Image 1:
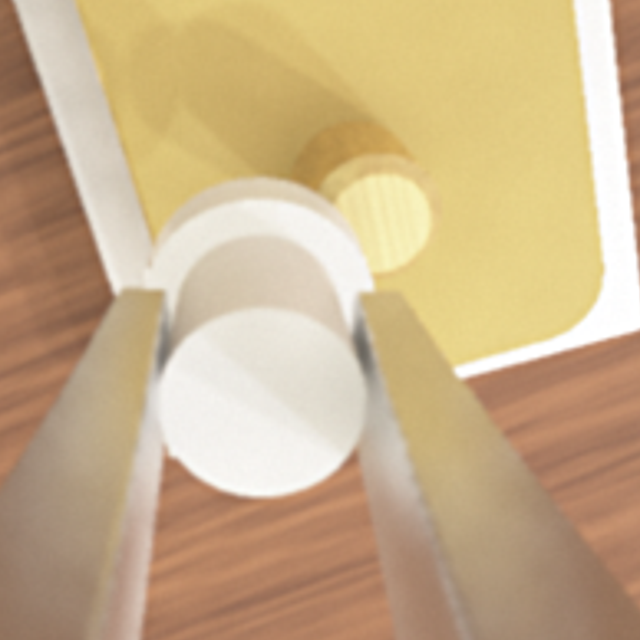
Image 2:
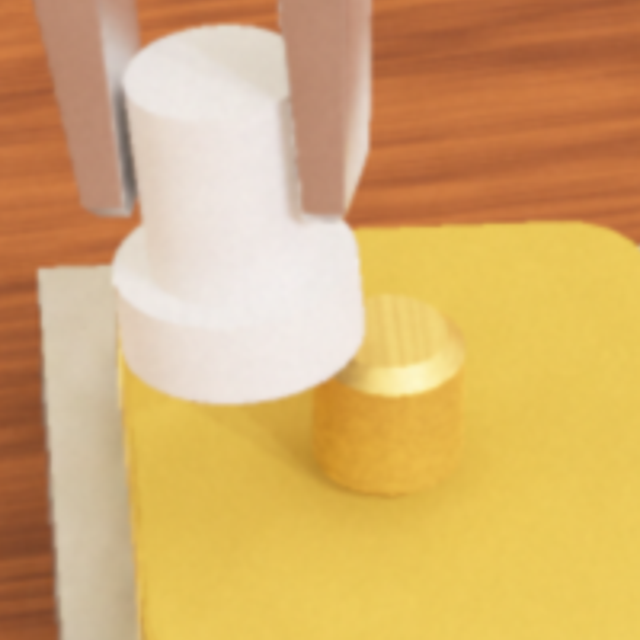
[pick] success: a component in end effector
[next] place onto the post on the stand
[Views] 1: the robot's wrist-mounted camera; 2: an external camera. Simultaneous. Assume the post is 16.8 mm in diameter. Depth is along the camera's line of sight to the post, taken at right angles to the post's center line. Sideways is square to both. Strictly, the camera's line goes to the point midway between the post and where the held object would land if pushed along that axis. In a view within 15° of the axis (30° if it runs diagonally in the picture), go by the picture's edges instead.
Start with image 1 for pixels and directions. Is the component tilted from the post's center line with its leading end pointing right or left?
right
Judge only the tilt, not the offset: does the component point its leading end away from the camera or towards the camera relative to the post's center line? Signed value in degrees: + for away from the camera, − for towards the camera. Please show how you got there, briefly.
Leading end at x=256, y=282
30 mm back along its center line: x=261, y=389
If it were straight, that would be at x=296, y=409
The difference has a component of 31.3 px towards the camera
At about 8.92 px/mm, that's 31.3 / 8.92 = 3.5 mm
Its back end leans asin(3.5 / 30) = 7° that way, so its leading end points away from the camera
=> 7
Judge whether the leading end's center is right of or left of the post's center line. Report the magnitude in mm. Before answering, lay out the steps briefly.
Leading end at x=256, y=282, post at x=379, y=224
Gap along the axis ≈ 1.9 mm
Pushed straight on, it lands at x=254, y=276
Its miss has a component of 134.8 px left
Scale that way ≈ 8.23 px/mm
Offset = 134.8 / 8.23 = 16.4 mm
=> 16.4 mm left
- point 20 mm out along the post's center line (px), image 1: x=422, y=293
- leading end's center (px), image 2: x=243, y=336
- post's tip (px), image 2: x=390, y=331
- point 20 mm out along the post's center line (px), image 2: x=393, y=186
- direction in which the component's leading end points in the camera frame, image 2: [0.10, 0.88, 0.46]
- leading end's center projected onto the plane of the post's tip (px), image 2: x=243, y=350
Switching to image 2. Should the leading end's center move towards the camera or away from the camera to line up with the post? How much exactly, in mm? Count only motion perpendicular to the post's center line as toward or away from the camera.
3.6 mm away
